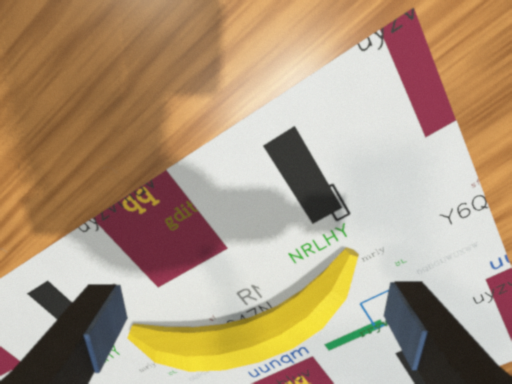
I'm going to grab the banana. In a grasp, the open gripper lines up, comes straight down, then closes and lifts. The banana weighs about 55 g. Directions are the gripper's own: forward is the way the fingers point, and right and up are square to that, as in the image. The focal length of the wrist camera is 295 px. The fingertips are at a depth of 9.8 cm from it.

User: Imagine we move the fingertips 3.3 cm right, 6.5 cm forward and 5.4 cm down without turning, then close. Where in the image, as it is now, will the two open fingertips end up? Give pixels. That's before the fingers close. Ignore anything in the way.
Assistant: (237, 294) and (381, 293)

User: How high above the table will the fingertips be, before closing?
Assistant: 0.7 cm

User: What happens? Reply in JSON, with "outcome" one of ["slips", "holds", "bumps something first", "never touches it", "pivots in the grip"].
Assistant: {"outcome": "holds"}

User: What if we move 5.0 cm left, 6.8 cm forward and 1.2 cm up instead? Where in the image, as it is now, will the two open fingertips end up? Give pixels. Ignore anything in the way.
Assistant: (78, 192) and (242, 191)

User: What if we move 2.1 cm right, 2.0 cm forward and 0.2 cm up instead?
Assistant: (198, 261) and (420, 259)

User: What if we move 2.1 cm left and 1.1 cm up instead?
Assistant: (53, 273) and (326, 270)

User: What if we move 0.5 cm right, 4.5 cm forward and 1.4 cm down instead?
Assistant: (176, 257) and (353, 256)

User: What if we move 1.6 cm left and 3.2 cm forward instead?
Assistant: (118, 248) and (319, 246)

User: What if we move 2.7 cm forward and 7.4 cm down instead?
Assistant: (171, 378) and (341, 376)

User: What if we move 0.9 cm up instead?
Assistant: (120, 279) and (390, 277)

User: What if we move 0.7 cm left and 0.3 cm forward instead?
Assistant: (107, 295) and (363, 293)
